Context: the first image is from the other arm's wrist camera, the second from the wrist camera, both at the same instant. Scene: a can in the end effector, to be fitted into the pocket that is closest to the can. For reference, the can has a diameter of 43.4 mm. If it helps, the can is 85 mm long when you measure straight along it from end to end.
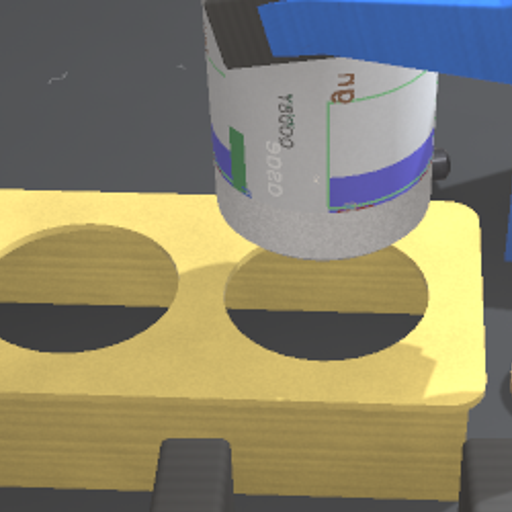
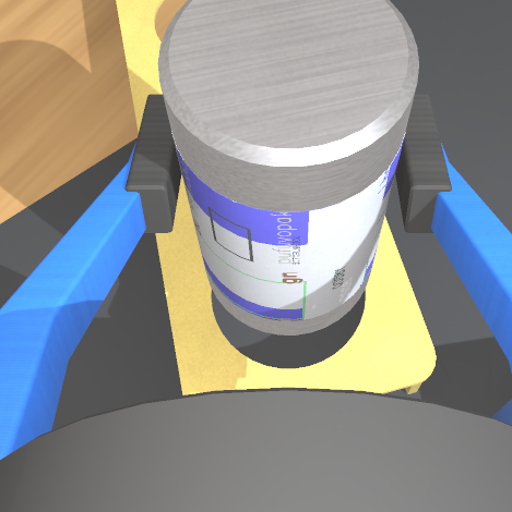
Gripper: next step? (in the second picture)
It's lined up and straight, so push it straight in.
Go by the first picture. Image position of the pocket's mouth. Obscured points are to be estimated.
(326, 292)
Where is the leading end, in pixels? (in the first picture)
(323, 201)
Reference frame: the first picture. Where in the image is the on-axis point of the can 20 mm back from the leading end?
(323, 115)
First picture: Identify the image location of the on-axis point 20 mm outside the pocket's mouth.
(325, 216)
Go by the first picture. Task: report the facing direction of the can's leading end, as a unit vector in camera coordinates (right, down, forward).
[0.00, 0.69, 0.72]
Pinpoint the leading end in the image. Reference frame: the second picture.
(288, 255)
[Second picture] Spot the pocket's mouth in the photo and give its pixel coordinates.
(288, 289)
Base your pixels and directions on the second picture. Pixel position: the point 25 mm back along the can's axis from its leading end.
(288, 211)
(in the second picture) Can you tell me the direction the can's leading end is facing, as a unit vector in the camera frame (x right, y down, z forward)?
[0.00, 0.57, 0.82]
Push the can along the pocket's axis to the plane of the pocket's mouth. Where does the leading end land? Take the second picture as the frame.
(288, 288)
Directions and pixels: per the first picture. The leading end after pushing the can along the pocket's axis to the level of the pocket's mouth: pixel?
(324, 291)
